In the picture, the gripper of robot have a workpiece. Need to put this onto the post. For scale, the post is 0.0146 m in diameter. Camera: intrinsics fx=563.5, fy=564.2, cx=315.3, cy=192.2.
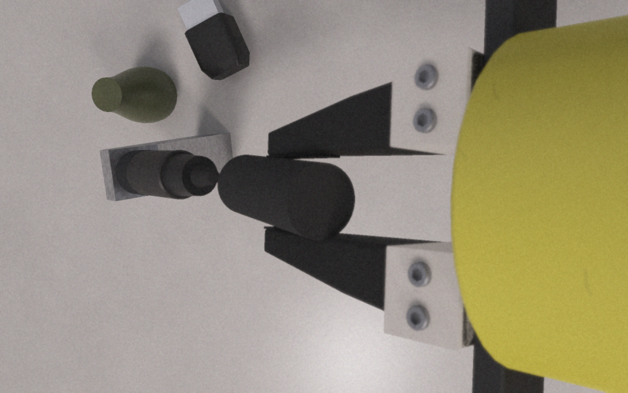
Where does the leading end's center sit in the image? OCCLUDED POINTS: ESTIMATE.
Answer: (245, 184)

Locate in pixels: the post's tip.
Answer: (213, 176)

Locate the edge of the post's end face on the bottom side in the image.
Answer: (213, 183)

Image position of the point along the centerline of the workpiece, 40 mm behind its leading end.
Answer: (307, 198)

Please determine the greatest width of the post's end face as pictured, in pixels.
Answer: 14 px

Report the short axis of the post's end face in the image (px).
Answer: 12 px

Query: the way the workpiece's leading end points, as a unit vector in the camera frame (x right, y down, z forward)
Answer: [-0.48, -0.10, 0.87]

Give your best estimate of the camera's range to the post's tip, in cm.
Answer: 17.9 cm

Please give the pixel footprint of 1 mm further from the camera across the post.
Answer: 2.8

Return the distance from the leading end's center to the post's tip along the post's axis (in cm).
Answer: 1.2 cm

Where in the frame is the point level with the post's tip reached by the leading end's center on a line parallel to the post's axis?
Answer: (224, 182)

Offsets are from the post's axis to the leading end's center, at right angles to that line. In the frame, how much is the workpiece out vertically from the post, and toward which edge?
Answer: 2 mm, toward the bottom edge

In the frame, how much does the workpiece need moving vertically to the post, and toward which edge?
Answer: 2 mm, toward the top edge

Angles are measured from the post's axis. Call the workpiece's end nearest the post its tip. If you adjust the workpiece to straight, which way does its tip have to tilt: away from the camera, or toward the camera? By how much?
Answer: Toward the camera, 11 degrees

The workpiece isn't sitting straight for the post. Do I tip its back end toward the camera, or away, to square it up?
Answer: Away

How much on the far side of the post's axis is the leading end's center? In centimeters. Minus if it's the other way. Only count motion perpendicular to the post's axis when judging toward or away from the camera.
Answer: 0.4

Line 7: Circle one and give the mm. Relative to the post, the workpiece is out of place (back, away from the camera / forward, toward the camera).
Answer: Back, away from the camera, 4 mm

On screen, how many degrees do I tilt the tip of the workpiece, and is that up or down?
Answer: 3°, down

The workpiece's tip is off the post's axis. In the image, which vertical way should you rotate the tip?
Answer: Down
